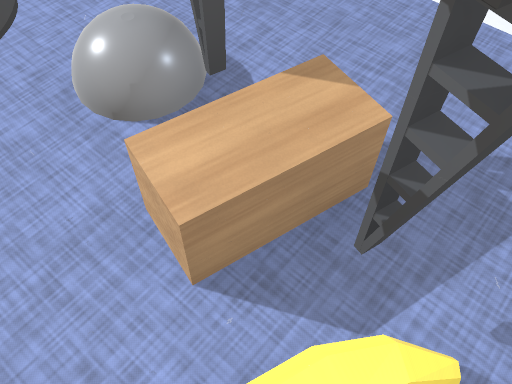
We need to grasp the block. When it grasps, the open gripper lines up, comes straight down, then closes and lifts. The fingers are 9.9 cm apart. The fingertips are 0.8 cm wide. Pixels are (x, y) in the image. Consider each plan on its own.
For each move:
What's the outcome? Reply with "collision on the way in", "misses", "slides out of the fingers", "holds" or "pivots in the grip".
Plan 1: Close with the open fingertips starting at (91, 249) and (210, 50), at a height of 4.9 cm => misses
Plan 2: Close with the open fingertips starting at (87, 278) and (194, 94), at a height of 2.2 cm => slides out of the fingers
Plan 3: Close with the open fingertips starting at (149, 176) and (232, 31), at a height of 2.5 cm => collision on the way in
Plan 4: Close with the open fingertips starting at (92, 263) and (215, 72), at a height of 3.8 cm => slides out of the fingers
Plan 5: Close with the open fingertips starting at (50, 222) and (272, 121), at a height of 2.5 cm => collision on the way in
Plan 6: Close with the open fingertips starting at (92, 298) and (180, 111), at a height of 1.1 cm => slides out of the fingers
